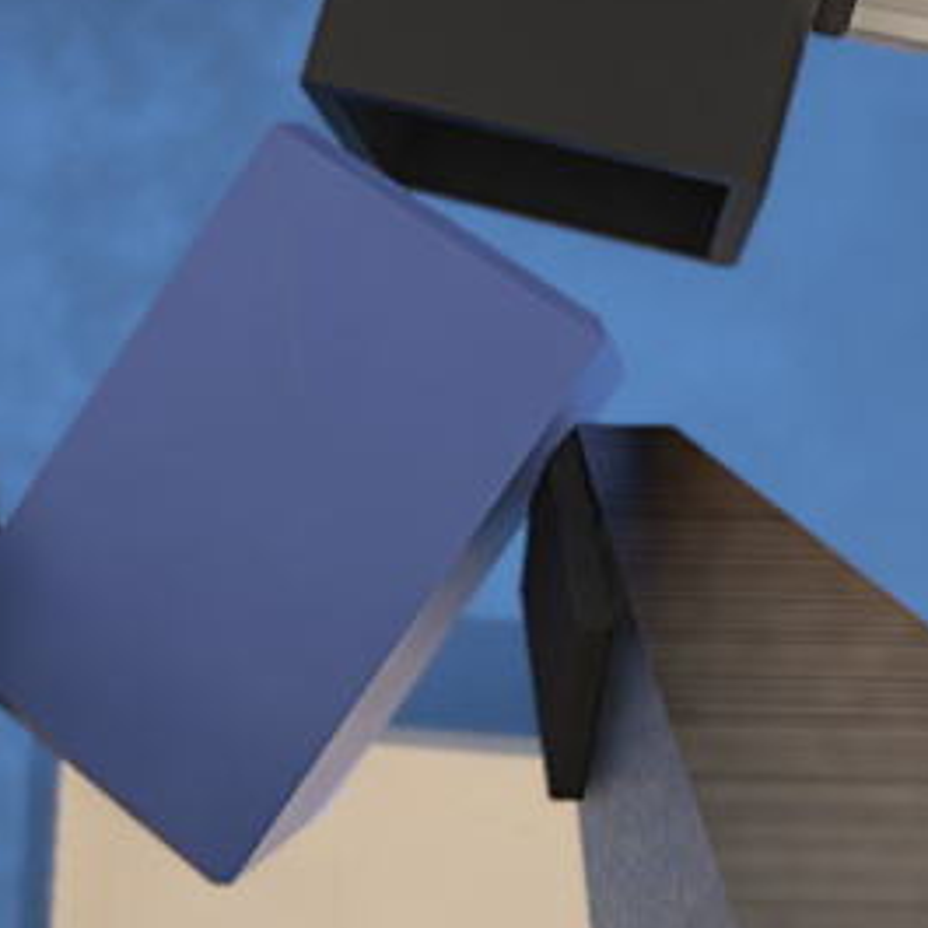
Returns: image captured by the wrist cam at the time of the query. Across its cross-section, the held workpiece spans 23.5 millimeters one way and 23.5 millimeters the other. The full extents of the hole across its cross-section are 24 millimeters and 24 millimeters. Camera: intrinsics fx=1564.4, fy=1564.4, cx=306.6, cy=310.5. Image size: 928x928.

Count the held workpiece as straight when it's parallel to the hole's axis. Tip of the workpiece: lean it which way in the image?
Left
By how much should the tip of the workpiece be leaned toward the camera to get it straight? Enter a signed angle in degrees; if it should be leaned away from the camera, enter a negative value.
-5°
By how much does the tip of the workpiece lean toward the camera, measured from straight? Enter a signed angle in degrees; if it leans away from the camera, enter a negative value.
5°
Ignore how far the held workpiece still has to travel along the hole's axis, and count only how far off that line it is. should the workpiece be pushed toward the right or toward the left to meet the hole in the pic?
toward the right
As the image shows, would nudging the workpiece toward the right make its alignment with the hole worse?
No
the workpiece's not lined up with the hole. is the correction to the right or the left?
to the right
